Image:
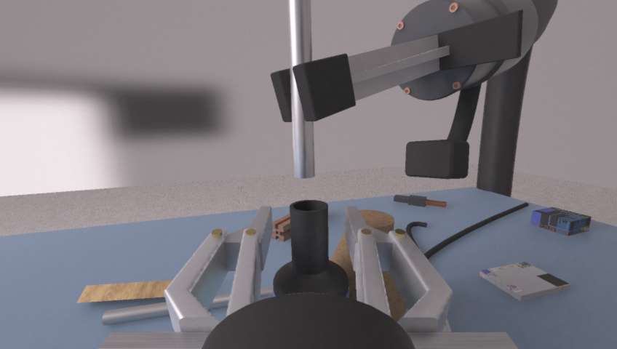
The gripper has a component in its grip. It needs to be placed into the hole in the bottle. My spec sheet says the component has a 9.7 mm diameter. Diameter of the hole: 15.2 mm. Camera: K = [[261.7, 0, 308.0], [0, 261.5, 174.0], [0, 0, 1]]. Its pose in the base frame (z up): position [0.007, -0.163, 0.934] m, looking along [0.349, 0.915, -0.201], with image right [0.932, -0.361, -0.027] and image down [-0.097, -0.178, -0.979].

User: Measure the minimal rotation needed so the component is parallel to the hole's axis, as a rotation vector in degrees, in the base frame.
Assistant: [0, 0, 0]
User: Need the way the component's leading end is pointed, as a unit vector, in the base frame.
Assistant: [0.00, 0.00, -1.00]
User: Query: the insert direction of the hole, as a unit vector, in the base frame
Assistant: [0.00, 0.00, -1.00]
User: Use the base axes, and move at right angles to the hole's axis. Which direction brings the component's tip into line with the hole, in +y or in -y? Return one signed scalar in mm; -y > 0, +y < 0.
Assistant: -0.6
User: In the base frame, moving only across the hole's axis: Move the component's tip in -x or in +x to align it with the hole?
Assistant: +x
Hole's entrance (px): [308, 205]
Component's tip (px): [304, 176]
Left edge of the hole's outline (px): [293, 205]
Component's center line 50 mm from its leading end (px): [300, 61]
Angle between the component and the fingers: 74.6 degrees
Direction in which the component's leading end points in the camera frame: [0.03, 0.98, 0.20]
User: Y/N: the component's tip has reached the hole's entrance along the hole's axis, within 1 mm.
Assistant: No
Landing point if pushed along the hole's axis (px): [305, 206]
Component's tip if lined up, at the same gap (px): [307, 175]
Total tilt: 0.0 degrees
